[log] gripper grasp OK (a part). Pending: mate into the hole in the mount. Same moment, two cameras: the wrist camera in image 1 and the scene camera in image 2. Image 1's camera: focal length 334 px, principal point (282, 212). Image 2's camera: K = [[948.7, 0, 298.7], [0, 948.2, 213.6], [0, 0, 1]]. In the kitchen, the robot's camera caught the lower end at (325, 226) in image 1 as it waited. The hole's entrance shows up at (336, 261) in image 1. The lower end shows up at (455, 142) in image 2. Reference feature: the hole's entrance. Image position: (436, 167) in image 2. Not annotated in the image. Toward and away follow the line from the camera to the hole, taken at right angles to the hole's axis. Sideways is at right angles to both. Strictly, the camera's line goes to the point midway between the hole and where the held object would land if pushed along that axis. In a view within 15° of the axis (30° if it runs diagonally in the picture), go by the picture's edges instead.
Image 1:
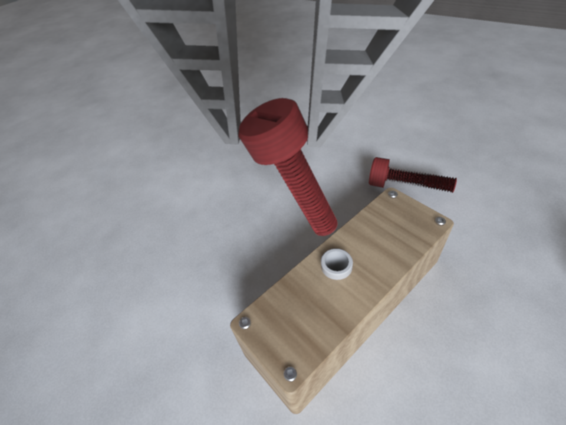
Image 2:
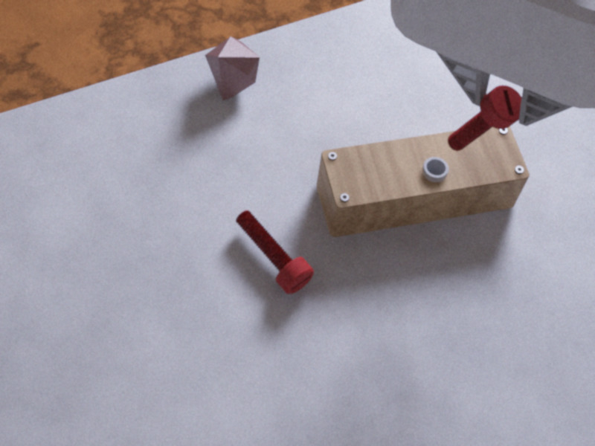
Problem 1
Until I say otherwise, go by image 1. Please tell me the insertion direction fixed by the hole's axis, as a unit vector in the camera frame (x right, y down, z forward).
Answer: [0.09, 0.67, 0.74]
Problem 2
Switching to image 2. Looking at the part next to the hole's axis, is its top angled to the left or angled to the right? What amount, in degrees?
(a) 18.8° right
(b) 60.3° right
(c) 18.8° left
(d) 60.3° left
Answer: a
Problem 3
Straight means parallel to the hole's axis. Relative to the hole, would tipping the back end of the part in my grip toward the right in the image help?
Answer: No
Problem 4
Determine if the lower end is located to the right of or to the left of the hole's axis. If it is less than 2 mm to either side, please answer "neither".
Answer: Right
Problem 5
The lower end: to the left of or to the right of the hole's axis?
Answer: Right
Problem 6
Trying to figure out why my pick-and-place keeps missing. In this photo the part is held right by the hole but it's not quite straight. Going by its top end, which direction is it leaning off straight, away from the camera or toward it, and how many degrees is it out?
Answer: Toward the camera, 5.2°
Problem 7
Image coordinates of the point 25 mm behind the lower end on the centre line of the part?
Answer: (480, 123)
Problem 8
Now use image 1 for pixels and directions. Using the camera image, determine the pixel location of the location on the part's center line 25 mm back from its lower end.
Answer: (300, 180)
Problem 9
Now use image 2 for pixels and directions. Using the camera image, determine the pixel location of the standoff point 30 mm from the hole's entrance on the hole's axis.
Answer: (447, 135)
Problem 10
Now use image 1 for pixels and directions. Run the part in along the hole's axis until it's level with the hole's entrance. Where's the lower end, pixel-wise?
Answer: (325, 263)
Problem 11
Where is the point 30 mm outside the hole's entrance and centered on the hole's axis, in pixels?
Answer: (338, 215)
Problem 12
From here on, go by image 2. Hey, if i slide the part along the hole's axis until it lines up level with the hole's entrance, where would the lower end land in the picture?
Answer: (445, 170)
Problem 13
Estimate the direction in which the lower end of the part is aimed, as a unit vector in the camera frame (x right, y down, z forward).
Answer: [-0.34, 0.30, 0.89]
